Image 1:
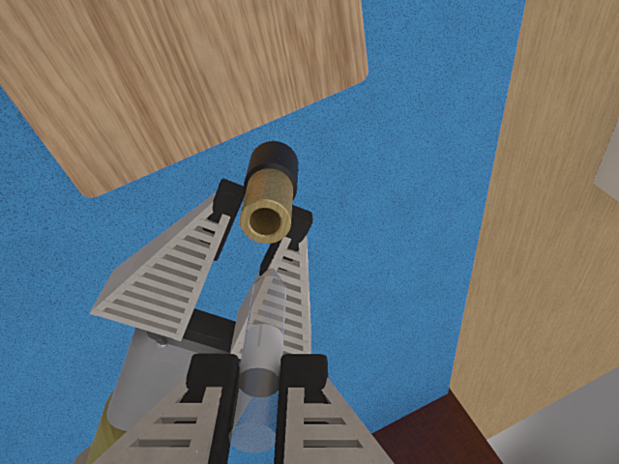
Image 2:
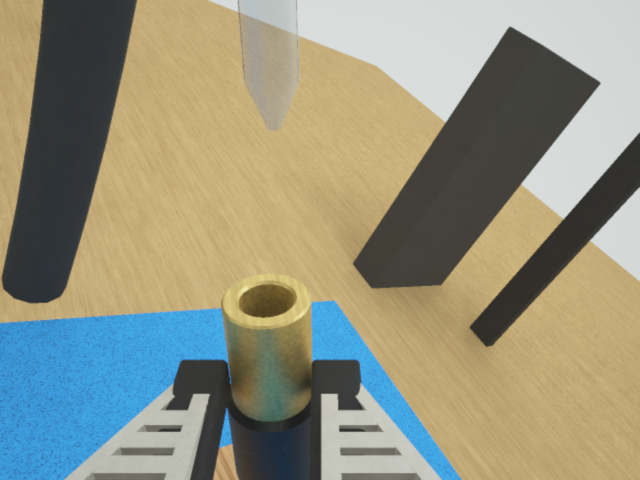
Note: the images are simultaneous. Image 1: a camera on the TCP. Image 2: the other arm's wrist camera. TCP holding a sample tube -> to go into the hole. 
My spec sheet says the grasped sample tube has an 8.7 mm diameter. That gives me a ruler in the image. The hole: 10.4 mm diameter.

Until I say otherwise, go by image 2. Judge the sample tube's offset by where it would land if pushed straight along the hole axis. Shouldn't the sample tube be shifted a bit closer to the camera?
Yes
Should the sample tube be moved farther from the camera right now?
No
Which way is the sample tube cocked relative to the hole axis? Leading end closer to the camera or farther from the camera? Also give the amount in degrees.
0°
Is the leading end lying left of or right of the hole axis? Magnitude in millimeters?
3.2 mm right
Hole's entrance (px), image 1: (265, 222)
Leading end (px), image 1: (271, 271)
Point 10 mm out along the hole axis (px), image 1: (262, 238)
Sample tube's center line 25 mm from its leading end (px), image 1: (264, 336)
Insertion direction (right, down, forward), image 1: [0.00, -0.52, 0.85]
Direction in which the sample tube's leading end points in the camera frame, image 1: [0.00, -0.52, 0.85]
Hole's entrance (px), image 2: (266, 298)
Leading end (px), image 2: (274, 128)
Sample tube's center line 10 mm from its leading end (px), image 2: (270, 65)
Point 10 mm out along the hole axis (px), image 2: (262, 253)
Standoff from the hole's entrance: 31.3 mm
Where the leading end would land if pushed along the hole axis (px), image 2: (282, 283)
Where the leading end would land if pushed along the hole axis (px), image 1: (278, 214)
